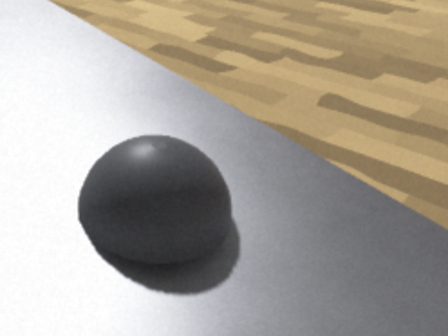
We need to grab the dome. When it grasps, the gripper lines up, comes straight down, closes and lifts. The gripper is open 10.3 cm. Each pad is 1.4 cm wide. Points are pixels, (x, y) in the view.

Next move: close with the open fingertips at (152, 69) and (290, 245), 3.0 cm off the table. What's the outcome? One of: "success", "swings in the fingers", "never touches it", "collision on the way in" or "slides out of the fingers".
never touches it
